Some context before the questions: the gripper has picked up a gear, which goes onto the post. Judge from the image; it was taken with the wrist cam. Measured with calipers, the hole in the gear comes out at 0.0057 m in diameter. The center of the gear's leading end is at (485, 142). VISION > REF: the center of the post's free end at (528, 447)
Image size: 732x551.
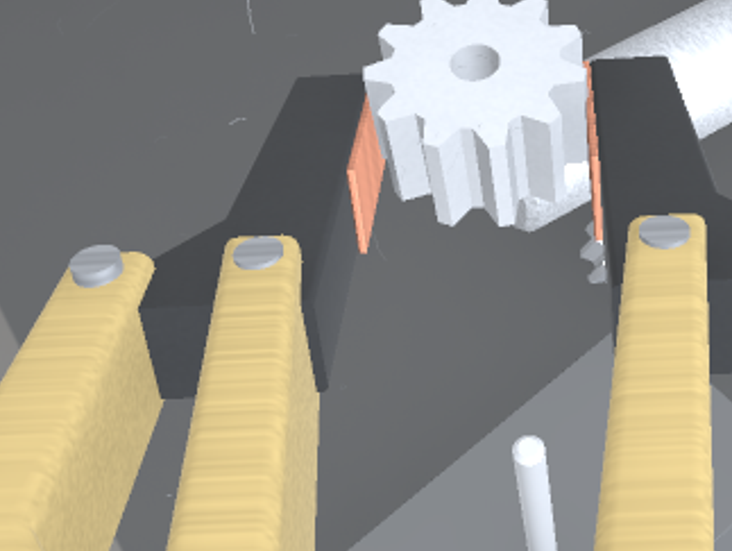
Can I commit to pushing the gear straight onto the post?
Yes. It's lined up and straight, so push it straight on.
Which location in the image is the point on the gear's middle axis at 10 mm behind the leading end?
(478, 87)
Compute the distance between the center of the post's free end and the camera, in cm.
21.6 cm
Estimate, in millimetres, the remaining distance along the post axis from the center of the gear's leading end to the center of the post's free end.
80 mm
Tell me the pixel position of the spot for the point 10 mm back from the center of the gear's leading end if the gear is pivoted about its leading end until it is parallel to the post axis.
(478, 87)
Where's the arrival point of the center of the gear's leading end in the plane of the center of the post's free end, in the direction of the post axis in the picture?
(528, 446)
